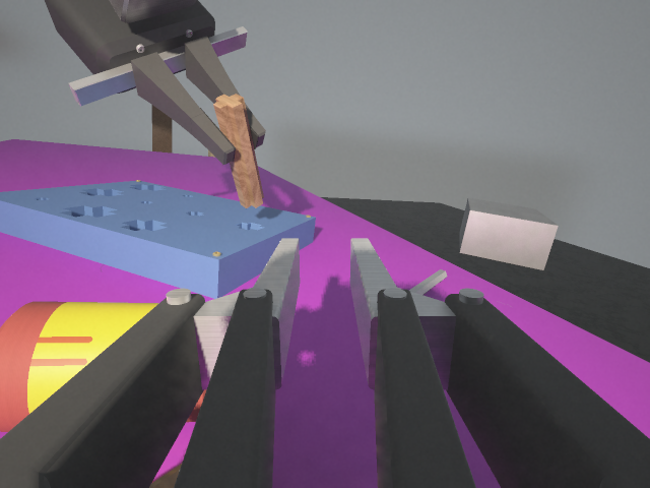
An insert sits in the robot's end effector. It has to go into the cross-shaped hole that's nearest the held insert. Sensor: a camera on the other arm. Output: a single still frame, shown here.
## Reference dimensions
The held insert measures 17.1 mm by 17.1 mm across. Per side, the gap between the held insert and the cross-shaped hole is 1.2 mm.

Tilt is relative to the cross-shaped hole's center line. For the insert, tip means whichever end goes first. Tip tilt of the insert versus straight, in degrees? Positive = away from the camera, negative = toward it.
+29.2°

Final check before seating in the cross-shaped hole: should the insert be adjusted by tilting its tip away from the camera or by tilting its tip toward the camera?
It should be adjusted by tilting its tip 29.2° toward the camera.

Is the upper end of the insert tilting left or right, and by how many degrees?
Left, 13.2 degrees

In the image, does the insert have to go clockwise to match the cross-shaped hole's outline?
No.

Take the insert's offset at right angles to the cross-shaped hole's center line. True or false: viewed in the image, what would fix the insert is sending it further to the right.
False

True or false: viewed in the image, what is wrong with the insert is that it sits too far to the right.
True
